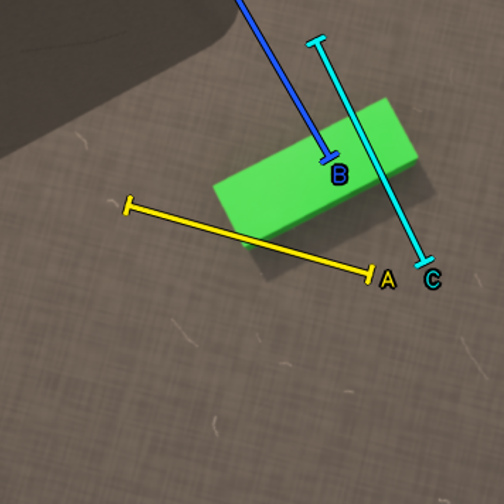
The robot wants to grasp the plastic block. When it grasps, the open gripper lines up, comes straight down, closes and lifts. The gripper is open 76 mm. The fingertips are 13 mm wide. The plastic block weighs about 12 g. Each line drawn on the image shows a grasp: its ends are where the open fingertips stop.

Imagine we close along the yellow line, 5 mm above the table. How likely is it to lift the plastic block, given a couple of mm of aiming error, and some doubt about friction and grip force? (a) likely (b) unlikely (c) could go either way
b
